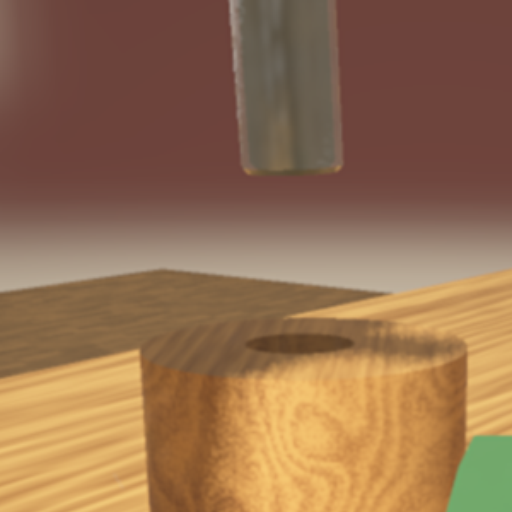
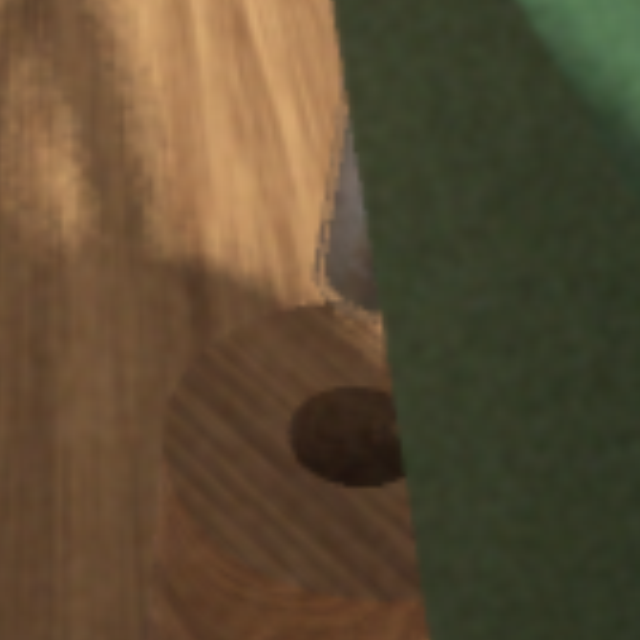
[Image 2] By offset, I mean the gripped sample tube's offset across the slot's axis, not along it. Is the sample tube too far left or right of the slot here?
left
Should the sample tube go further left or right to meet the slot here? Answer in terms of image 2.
right
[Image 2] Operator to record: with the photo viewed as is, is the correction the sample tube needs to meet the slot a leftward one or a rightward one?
Rightward
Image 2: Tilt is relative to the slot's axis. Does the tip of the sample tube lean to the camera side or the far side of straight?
It leans to the far side, by 3.1°.
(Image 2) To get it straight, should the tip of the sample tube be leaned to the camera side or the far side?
Lean it 3.1° to the camera side.
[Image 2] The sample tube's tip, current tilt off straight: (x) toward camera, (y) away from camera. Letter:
y
